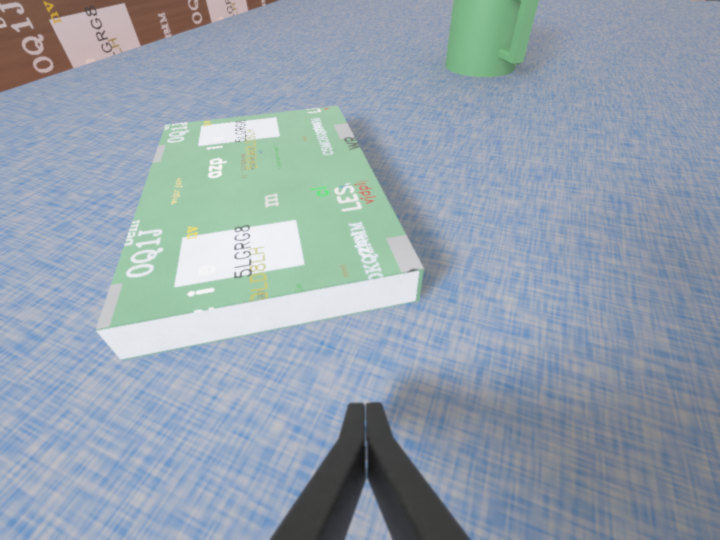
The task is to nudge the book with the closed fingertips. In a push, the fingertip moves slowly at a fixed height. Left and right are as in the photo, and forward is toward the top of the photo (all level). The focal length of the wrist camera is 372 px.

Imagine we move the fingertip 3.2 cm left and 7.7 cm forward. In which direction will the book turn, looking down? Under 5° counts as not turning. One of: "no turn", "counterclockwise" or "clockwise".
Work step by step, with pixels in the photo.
The push goes from (365, 422) to (296, 261).
In the photo, it goes mostly up.
The center of mass is at (263, 193). Projected to the push's height, it's at (262, 187).
The push's line passes through the center of mass.
Pushing up, through the center of mass, slides it with almost no turn.
Answer: no turn

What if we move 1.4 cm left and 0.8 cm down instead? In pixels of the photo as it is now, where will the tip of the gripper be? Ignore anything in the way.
(323, 433)
